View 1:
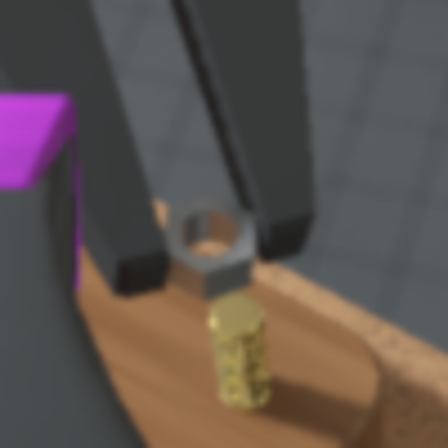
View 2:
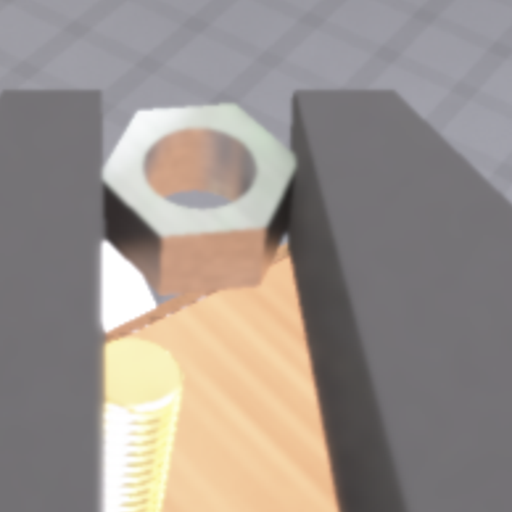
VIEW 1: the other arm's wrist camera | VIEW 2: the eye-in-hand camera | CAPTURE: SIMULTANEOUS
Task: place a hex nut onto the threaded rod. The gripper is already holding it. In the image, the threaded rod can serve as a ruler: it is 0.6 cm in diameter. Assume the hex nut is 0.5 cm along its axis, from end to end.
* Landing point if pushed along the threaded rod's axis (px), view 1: (217, 323)
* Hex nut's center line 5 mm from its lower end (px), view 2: (199, 168)
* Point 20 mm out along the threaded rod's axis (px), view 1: (222, 206)
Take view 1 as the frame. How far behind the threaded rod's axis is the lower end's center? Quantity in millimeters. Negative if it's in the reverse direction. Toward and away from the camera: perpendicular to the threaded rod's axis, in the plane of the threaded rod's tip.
-1
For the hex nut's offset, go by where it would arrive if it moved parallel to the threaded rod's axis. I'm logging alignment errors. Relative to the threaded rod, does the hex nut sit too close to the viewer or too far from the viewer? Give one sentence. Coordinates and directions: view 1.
It sits too close to the viewer.
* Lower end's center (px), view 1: (209, 264)
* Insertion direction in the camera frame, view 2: [-0.09, 0.77, 0.63]
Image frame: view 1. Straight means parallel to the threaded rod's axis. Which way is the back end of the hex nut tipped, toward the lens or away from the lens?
Away from the lens
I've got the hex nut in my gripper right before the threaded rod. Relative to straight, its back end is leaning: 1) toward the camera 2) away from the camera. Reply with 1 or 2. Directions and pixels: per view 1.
2
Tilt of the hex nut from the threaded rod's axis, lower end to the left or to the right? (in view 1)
Left
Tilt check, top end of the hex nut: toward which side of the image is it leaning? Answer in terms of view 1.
Right
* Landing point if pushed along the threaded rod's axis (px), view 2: (172, 367)
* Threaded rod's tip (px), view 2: (134, 371)
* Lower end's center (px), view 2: (196, 230)
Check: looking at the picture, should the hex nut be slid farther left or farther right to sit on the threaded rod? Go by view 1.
Farther right
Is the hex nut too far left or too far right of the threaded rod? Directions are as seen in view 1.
left
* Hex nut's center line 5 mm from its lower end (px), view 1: (208, 233)
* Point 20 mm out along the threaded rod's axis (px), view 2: (174, 117)
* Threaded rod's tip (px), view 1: (235, 313)
